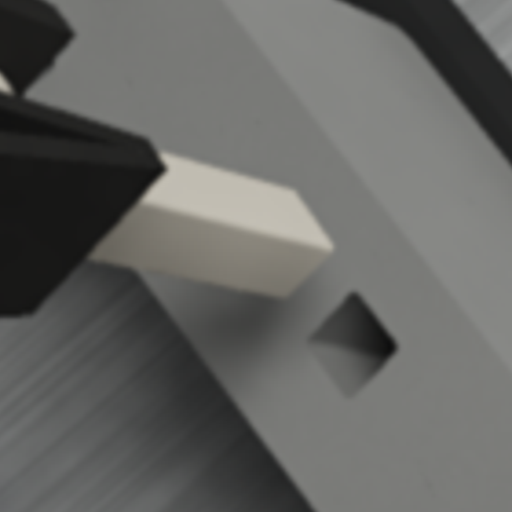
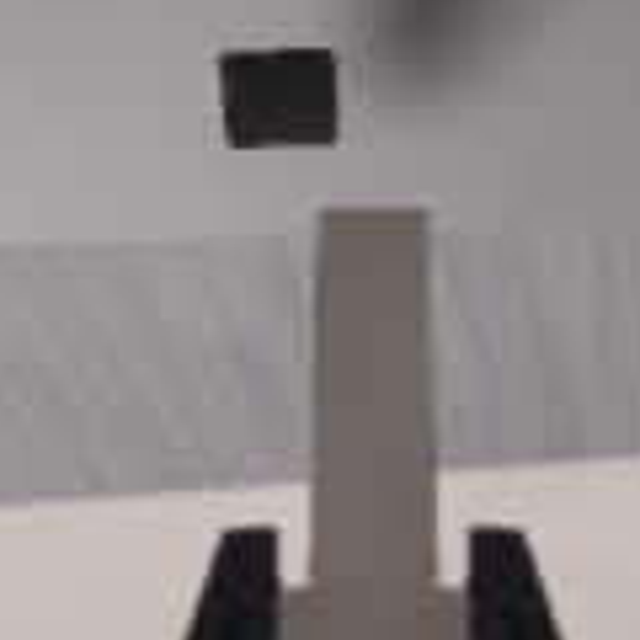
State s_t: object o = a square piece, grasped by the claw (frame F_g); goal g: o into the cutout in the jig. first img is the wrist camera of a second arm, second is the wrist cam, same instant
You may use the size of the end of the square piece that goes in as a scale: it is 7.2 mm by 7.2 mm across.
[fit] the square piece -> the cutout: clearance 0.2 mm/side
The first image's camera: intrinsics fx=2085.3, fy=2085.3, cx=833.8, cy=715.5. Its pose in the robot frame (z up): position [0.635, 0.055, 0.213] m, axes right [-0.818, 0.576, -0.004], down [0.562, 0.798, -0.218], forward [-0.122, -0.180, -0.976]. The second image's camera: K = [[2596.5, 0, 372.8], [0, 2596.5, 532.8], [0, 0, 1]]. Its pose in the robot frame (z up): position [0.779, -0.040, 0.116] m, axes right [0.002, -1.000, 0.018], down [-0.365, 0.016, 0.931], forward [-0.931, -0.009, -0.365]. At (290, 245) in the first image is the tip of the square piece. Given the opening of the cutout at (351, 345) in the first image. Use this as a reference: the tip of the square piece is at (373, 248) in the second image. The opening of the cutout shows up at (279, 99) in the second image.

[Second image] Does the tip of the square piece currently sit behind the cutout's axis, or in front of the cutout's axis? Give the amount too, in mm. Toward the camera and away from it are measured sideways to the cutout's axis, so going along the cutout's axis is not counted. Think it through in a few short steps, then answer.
The second image: tip at (373, 248), cutout at (279, 99)
The first image: tip at (290, 245), cutout at (351, 345)
Let g be the gap along the axis, d the offset away from the second image's camera, and s the offset to the right in the second image
s ≈ 6.4 mm
In the second image it looks 9.2 mm out along the axis: 0.55 g + 0.84 d - 0.03 s = 9.2
In the first image it looks 6.6 mm out along the axis: 0.56 g - 0.57 d + 0.61 s = 6.6
Solving: g = 9.7 mm, d = 4.8 mm
Final answer: 4.8 mm behind
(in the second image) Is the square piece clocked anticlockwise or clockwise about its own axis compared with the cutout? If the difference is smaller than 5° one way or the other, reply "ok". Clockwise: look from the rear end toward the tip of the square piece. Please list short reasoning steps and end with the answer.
Across its tip, its midline runs from (325, 248) to (421, 248)
Matched to the cutout, that would run from (325, 249) to (421, 246)
So it's rolled about 2° clockwise
Final answer: ok
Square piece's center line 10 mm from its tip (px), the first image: (221, 228)
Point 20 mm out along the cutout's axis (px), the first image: (221, 322)
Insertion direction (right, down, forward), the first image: [0.35, -0.06, 0.93]
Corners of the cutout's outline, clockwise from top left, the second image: (217, 51), (334, 47), (340, 145), (226, 149)
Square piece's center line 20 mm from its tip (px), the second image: (373, 448)
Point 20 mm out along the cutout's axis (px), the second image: (271, 281)
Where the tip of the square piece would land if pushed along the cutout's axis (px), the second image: (373, 161)
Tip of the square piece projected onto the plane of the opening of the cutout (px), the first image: (351, 260)
